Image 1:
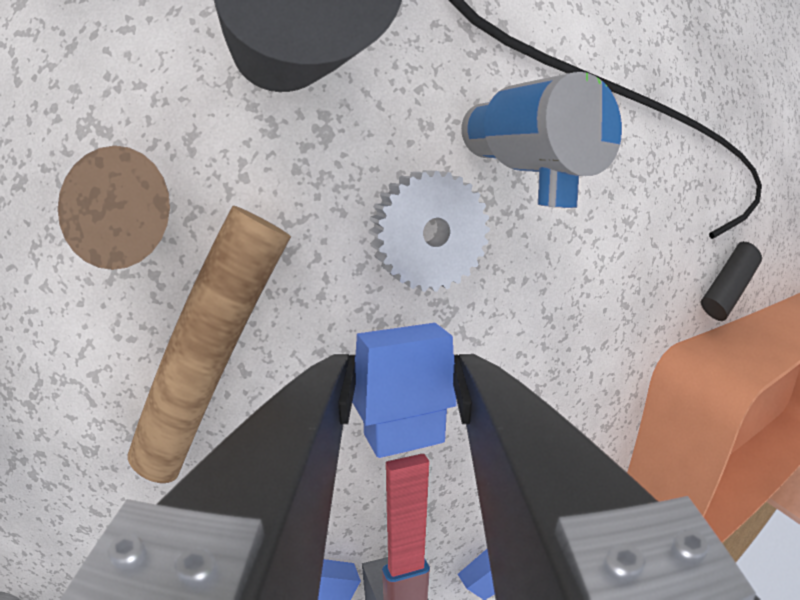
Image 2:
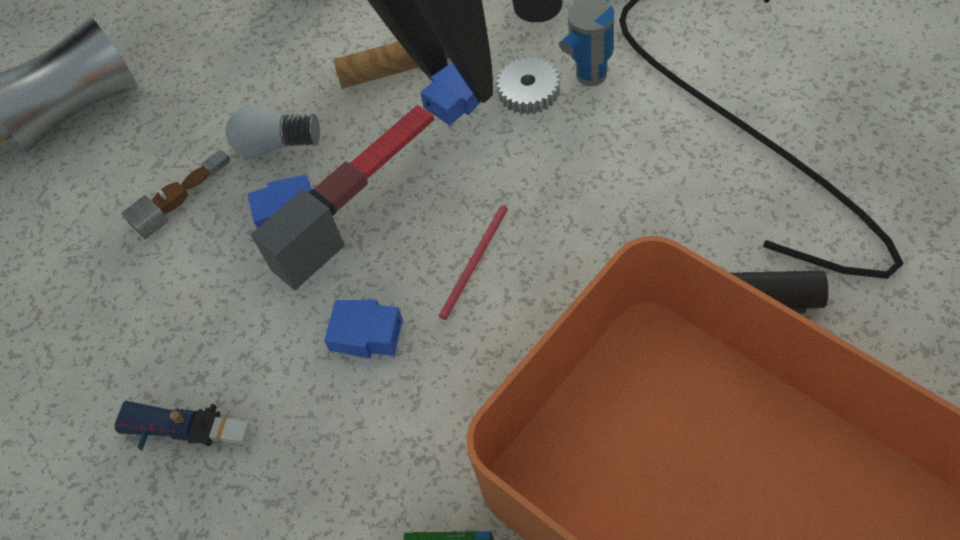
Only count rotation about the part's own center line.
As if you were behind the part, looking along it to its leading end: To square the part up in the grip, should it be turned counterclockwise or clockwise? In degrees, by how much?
clockwise, 21°

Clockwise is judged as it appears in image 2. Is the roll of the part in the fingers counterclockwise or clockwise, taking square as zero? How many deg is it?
clockwise, 21°
